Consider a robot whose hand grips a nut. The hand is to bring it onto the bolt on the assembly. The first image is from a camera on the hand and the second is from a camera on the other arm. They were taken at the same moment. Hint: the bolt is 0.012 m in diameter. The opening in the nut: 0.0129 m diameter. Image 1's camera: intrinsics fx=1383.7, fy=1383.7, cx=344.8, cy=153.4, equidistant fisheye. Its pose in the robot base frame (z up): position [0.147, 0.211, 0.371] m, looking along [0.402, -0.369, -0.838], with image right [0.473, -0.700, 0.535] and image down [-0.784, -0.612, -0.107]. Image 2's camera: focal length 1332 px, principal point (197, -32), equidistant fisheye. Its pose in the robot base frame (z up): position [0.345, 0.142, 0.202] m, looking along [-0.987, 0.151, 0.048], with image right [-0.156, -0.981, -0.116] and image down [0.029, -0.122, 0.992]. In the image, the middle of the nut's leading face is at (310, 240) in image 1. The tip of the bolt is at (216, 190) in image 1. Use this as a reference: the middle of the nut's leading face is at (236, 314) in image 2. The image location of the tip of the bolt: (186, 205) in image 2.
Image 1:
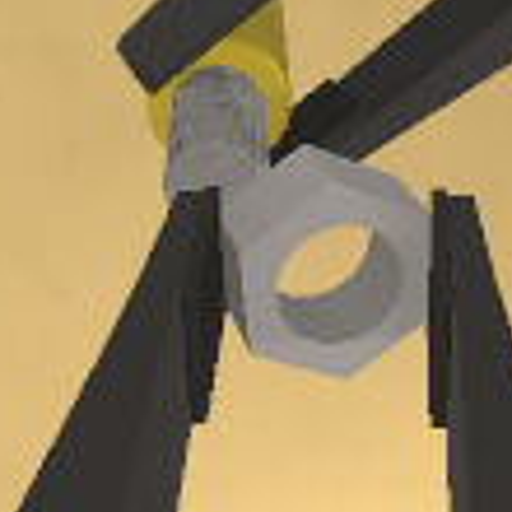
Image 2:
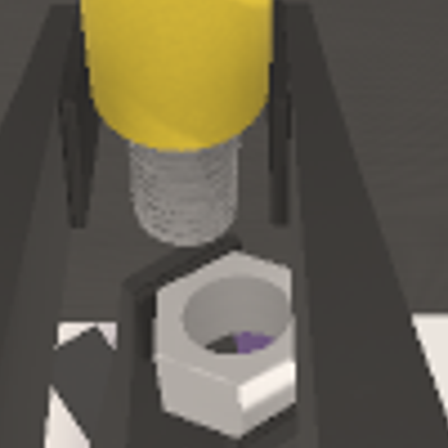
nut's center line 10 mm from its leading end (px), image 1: (339, 284)
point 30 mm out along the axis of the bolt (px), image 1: (213, 346)
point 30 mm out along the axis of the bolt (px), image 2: (192, 334)
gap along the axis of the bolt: 11.0 mm
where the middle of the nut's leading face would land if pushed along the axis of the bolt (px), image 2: (237, 264)
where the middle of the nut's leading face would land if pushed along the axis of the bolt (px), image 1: (305, 189)
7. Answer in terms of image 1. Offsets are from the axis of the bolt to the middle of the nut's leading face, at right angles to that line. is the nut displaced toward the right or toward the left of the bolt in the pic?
toward the right
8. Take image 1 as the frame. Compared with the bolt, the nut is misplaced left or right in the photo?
Right
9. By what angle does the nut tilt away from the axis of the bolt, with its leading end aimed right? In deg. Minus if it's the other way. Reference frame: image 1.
-14
